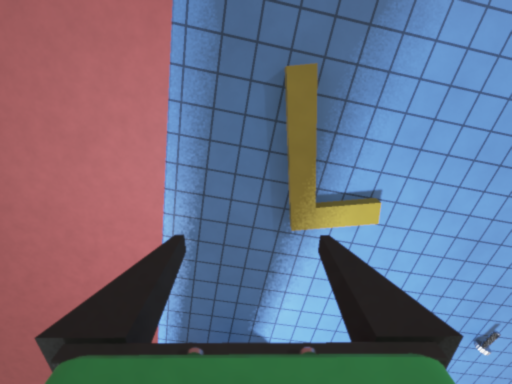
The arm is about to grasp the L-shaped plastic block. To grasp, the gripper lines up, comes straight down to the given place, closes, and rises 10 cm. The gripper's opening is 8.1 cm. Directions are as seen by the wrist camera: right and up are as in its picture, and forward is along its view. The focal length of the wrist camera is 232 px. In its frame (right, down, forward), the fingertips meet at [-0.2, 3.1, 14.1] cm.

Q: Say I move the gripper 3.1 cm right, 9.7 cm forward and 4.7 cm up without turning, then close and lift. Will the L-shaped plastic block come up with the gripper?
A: Yes.
